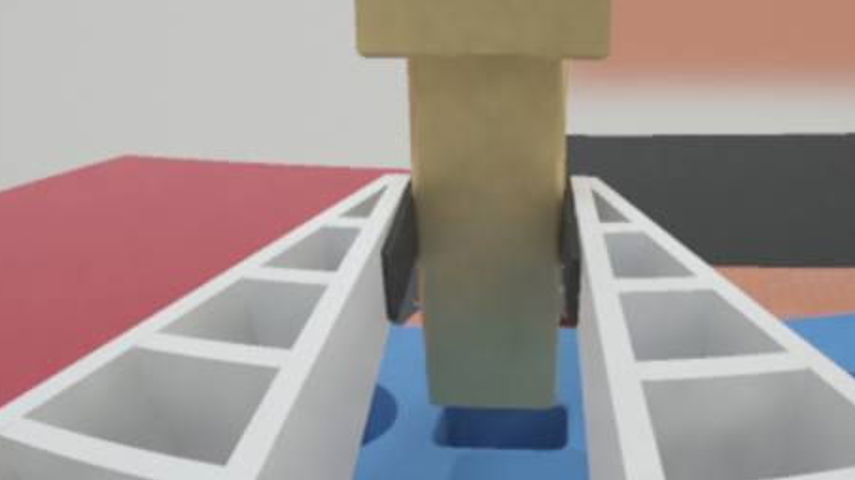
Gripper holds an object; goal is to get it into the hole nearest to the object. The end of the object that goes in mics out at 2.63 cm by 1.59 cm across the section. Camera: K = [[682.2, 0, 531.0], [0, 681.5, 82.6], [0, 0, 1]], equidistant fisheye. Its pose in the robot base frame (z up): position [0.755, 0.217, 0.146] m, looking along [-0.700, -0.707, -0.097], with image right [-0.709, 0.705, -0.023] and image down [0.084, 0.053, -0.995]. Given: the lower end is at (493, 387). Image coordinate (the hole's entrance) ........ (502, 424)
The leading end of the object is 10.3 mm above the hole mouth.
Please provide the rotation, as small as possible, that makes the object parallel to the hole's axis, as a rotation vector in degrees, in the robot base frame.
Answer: [8, -5, 0]

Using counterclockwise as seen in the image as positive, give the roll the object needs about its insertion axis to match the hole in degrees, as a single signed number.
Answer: -3.5

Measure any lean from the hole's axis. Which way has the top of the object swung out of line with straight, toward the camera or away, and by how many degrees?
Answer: Toward the camera, 9.9°

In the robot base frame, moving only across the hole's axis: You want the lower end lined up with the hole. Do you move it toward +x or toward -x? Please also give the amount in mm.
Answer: -x, 1.5 mm

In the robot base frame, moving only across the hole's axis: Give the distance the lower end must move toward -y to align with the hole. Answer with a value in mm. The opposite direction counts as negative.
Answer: -0.7

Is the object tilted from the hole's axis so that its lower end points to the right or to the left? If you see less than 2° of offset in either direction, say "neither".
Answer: neither
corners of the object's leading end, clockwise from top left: (441, 366), (548, 368), (550, 408), (434, 405)
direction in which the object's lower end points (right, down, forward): [-0.01, 0.96, 0.26]
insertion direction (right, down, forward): [0.02, 1.00, 0.10]
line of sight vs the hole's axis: 55.9°
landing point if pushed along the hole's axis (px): (495, 425)
